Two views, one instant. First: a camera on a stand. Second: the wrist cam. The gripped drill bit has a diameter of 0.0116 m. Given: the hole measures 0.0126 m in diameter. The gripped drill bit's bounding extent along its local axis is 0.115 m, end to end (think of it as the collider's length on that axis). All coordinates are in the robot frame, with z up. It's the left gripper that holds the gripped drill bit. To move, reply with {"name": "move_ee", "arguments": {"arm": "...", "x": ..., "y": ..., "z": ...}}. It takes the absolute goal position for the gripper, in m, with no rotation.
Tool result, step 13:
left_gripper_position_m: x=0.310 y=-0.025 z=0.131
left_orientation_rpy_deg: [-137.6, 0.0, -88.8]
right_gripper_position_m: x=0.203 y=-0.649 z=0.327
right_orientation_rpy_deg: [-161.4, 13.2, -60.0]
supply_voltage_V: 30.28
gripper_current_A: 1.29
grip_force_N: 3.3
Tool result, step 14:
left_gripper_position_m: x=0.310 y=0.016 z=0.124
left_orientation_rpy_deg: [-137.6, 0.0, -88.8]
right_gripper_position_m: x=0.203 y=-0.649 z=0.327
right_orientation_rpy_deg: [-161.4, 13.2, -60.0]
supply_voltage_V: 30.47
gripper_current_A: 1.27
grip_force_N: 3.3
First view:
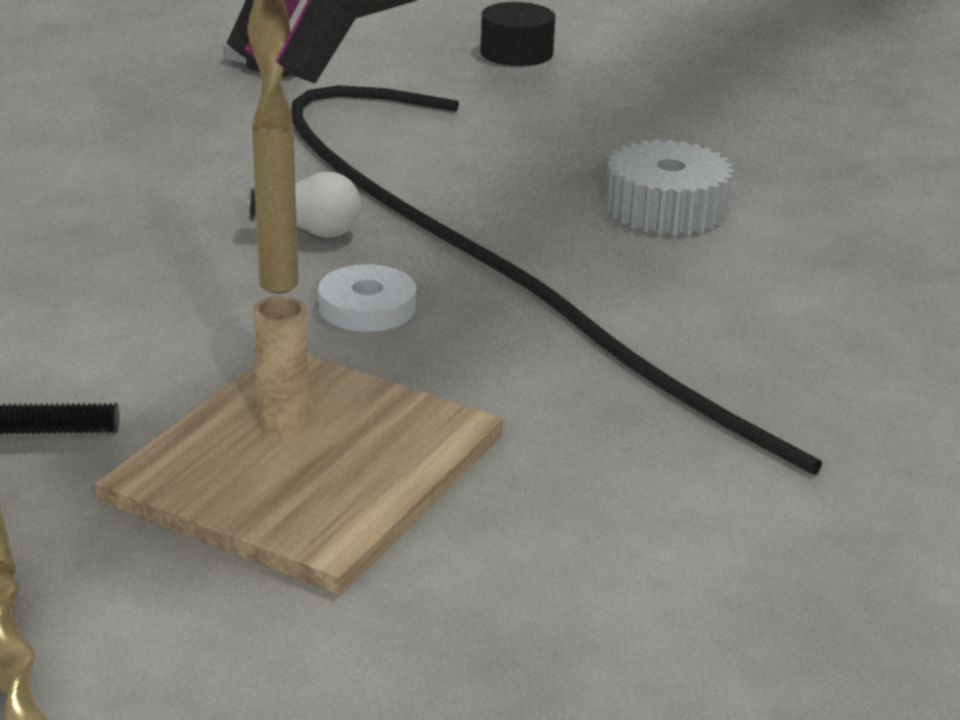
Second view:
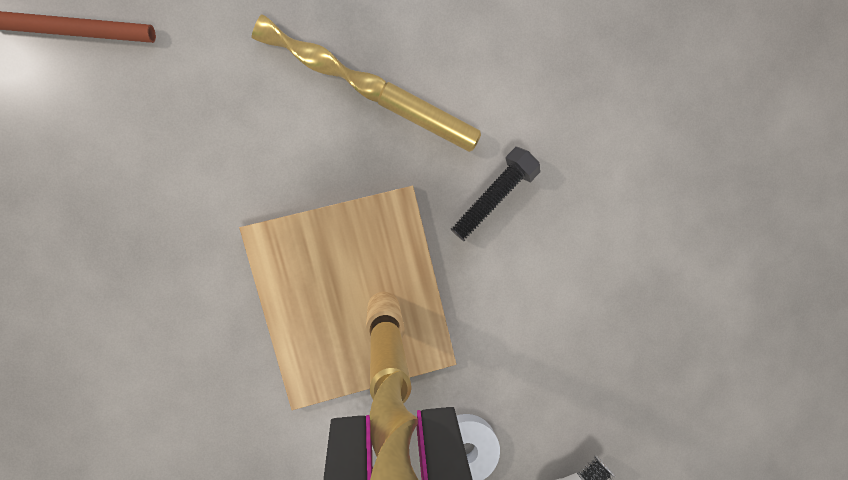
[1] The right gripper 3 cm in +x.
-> {"name": "move_ee", "arguments": {"arm": "right", "x": 0.233, "y": -0.649, "z": 0.327}}
